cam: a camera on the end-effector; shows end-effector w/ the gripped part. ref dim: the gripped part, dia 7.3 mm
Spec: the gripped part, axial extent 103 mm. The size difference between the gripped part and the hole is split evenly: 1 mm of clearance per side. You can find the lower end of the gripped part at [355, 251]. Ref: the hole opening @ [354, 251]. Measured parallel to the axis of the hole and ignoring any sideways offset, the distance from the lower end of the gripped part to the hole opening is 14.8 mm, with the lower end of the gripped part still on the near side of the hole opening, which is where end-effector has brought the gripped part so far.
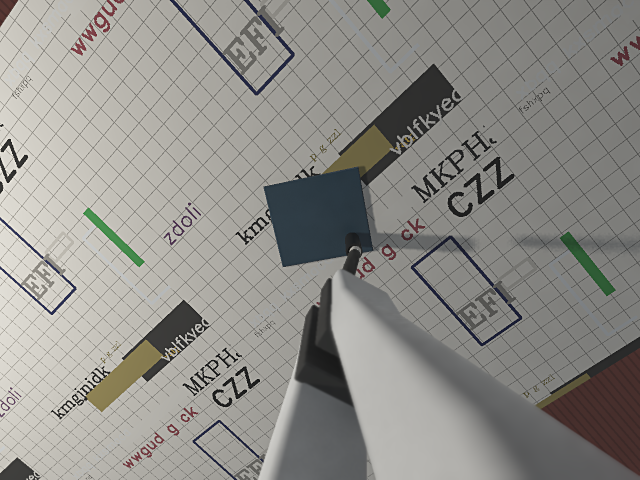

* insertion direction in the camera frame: [0.07, -0.22, 0.97]
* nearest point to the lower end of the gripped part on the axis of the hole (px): [355, 257]
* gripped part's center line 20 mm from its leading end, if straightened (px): [357, 259]
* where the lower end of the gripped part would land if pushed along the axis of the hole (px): [354, 245]
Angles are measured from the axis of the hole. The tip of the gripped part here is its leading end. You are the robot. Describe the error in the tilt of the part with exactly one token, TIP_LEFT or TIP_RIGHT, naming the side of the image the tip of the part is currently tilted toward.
TIP_RIGHT
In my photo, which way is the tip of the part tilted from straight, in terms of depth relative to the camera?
Away from the camera
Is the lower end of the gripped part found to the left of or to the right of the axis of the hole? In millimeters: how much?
1 mm right
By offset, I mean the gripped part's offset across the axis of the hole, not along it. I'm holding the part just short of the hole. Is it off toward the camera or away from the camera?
It's off toward the camera.
